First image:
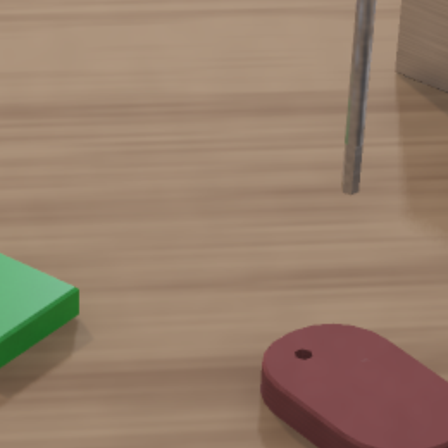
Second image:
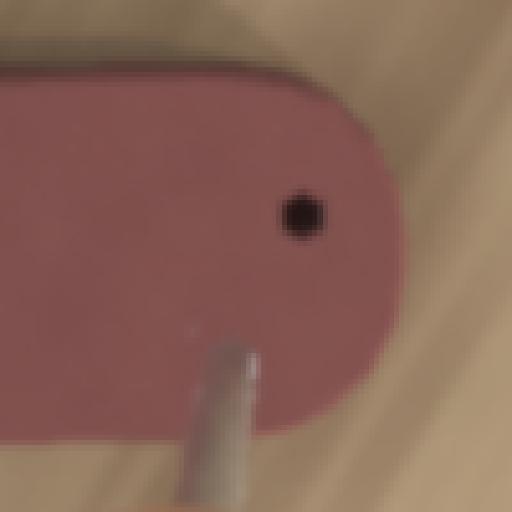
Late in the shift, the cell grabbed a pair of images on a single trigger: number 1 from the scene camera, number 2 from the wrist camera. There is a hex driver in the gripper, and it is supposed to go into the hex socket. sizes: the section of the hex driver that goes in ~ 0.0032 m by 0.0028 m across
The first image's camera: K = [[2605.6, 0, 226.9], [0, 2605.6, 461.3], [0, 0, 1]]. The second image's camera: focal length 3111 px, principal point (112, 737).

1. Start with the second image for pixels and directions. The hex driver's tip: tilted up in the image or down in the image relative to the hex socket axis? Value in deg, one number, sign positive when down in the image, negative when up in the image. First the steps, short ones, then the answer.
Tip at (229, 361)
30 mm back along its center line: (213, 463)
If it were straight, that would be at (240, 485)
The difference has a component of 22.2 px up in the image
At about 19.32 px/mm, that's 22.2 / 19.32 = 1.1 mm
Its rear end leans asin(1.1 / 30) = 2° that way, so its tip points down in the image
Answer: 2

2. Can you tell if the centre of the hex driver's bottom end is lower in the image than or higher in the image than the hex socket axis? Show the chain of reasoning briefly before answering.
Tip at (229, 361), hex socket at (302, 216)
Gap along the axis ≈ 36.4 mm
Pushed straight in, it lands at (219, 253)
Its miss has a component of 37.3 px down in the image
Scale that way ≈ 14.17 px/mm
Offset = 37.3 / 14.17 = 2.6 mm
Answer: Lower

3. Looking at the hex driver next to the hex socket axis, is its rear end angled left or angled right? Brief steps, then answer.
Tip at (229, 361)
30 mm back along its center line: (213, 463)
If it were straight, that would be at (240, 485)
The difference has a component of 27.8 px left
At about 19.85 px/mm, that's 27.8 / 19.85 = 1.4 mm
Its rear end leans asin(1.4 / 30) = 3° that way, so its tip points right
Answer: Left

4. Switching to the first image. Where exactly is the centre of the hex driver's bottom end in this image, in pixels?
(349, 190)

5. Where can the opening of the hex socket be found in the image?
(303, 354)

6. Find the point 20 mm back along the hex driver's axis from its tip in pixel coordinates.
(358, 90)

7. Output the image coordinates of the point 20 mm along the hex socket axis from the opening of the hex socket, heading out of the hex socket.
(310, 260)

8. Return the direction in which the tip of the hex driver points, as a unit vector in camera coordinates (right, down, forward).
[-0.04, 0.76, 0.65]

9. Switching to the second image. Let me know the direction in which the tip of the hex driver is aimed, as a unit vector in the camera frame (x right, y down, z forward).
[0.06, -0.29, 0.96]

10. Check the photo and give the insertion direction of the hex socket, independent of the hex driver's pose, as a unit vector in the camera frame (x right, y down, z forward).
[0.02, -0.32, 0.95]

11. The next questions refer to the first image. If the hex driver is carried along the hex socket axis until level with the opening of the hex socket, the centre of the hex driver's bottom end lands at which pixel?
(335, 365)
